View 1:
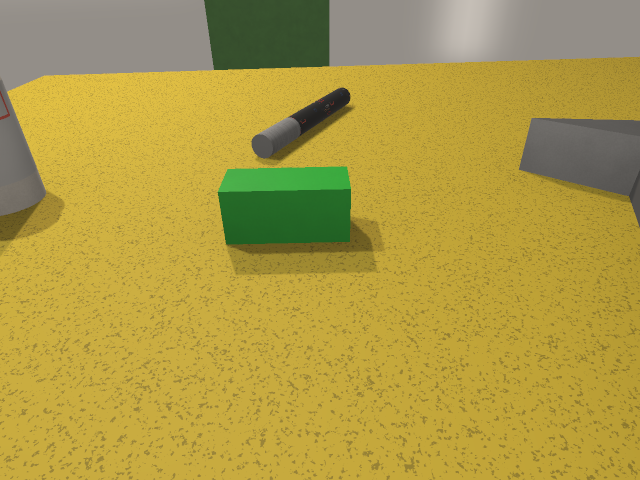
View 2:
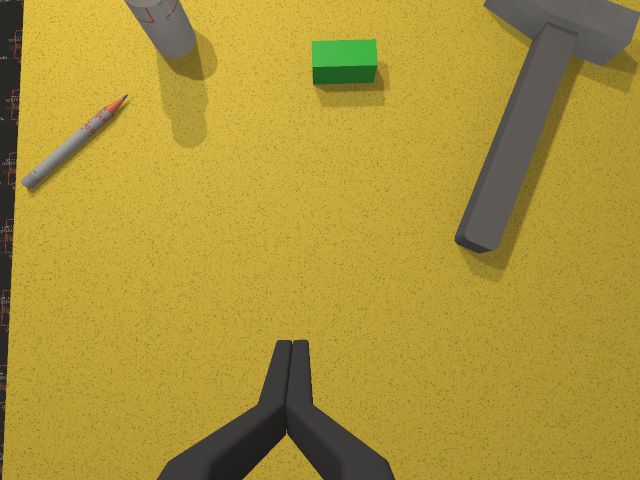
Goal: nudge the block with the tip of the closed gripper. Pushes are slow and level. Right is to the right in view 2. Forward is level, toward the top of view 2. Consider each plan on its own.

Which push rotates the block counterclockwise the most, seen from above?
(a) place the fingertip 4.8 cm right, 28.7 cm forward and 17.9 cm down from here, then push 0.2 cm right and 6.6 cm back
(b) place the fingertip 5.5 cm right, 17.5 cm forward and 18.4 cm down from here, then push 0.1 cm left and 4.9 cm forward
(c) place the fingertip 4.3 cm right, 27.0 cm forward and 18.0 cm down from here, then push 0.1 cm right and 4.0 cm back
(b)

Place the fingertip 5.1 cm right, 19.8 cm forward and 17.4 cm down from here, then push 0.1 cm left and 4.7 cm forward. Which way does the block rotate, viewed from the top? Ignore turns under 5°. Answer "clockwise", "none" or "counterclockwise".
counterclockwise
